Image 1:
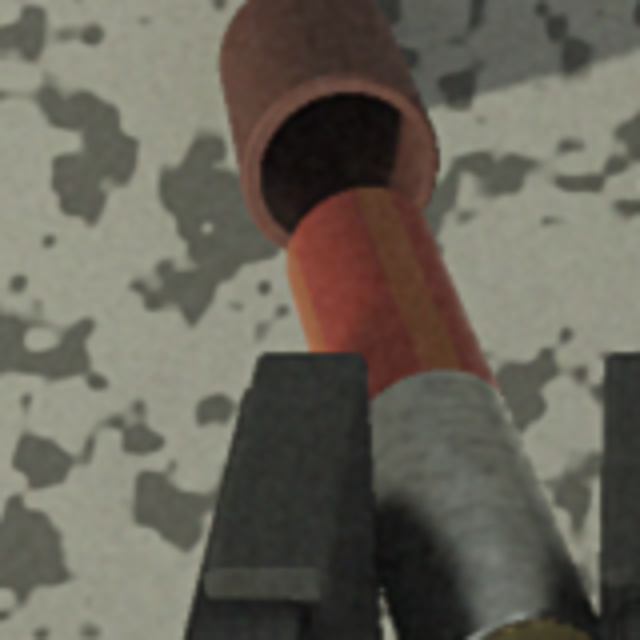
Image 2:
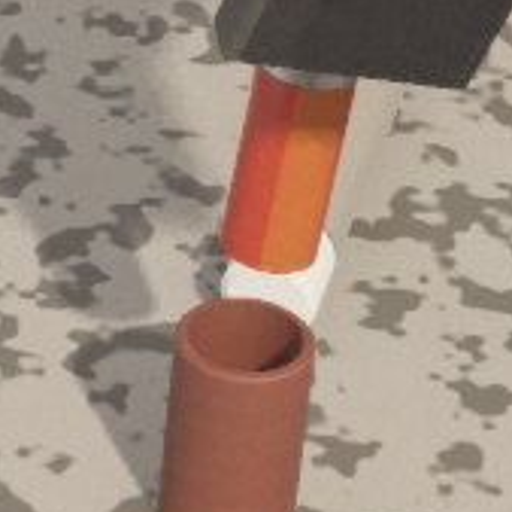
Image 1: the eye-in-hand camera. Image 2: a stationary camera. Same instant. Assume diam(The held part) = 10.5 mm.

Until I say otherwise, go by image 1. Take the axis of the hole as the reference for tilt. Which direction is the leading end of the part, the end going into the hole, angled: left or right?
left
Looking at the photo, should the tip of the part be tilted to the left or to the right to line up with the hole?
To the right.
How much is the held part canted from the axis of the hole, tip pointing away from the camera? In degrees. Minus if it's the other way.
-7.0
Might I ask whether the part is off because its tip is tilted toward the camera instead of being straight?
Yes
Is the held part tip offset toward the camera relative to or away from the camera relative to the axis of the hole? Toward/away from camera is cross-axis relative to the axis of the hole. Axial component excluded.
Away
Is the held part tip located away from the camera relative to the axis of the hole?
Yes
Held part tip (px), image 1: (358, 251)
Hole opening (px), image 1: (342, 170)
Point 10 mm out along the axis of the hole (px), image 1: (360, 226)
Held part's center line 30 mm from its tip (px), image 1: (459, 527)
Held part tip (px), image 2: (267, 250)
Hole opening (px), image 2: (245, 336)
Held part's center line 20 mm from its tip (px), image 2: (304, 83)
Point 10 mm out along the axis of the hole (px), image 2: (254, 259)
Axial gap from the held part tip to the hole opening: 11.5 mm
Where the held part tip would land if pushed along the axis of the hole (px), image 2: (257, 338)
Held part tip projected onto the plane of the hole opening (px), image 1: (338, 185)
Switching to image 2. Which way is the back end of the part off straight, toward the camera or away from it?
Away from the camera, by 5.0°.
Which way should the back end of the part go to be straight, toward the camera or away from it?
Toward the camera, by 5.0°.
